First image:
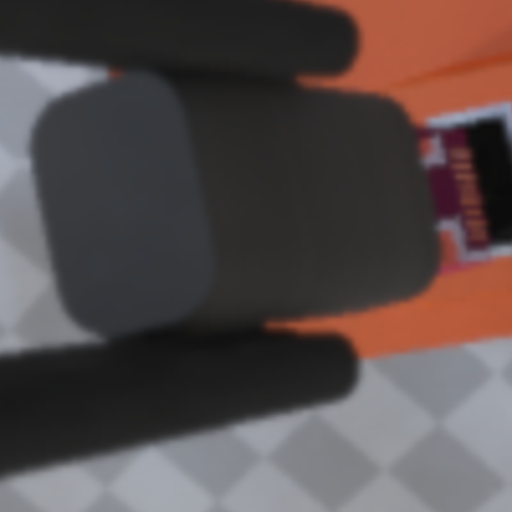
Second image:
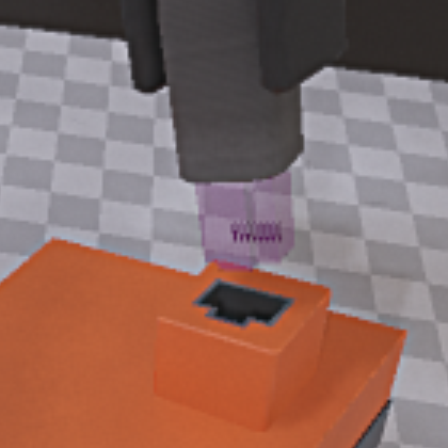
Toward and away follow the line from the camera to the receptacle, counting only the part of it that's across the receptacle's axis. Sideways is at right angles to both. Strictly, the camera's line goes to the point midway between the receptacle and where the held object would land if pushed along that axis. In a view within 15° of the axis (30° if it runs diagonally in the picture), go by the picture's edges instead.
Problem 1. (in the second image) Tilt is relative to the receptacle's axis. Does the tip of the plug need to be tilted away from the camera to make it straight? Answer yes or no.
yes

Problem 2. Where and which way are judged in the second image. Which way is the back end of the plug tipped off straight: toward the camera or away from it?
The back end is tipped away from the camera.

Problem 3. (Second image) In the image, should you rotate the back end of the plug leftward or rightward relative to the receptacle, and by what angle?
Rightward, 11°

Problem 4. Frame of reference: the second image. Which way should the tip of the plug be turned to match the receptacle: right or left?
Left

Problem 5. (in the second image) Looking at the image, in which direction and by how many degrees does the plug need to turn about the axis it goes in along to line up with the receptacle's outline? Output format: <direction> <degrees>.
clockwise 5

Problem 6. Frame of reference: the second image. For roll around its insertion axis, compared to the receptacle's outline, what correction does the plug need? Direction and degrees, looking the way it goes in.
Clockwise 5°

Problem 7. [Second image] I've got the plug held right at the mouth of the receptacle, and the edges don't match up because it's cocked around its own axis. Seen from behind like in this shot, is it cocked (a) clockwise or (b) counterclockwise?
b
